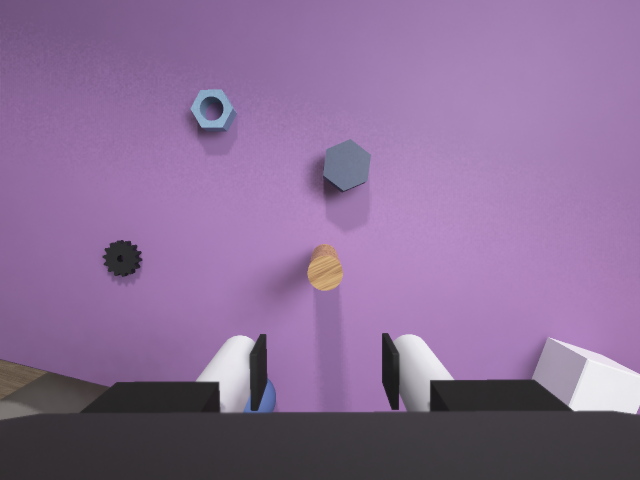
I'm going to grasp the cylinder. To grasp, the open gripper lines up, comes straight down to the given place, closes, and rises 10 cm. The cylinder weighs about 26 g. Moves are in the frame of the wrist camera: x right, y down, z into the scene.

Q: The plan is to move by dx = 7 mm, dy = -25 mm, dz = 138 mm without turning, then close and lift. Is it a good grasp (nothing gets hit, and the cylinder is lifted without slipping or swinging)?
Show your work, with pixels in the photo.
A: Open fingertips: (302, 264) and (359, 264)
Their height above the table: 73 mm
Way in: clear.
The fingers overlap it by 23 mm from their tips.
Width at the pads: 24 mm
Once gripped, the pads press on it head-on.
Weight: about 26 g
Center of mass: (324, 263), 3 mm horizontally from the middle of where it's gripped
The pads can hold that.
Answer: Yes.

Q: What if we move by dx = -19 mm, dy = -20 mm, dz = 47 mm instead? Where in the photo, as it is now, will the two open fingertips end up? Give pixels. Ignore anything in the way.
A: (242, 287) and (326, 286)

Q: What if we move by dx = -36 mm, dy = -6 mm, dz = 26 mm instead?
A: (194, 324) and (290, 323)
